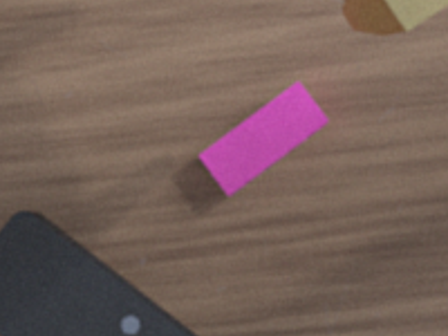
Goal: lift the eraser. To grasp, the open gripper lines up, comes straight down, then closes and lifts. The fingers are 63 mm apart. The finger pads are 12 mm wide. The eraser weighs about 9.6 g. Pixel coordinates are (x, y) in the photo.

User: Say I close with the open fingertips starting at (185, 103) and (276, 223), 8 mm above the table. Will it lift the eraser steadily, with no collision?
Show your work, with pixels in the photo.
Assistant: Way in: clear.
The fingers overlap it by 3 mm from their tips.
Width at the pads: 20 mm
Once gripped, the pads press on it head-on.
Weight: about 9.6 g
Center of mass: (264, 139), 17 mm horizontally from the middle of where it's gripped
The pads can hold that.
Answer: Yes.
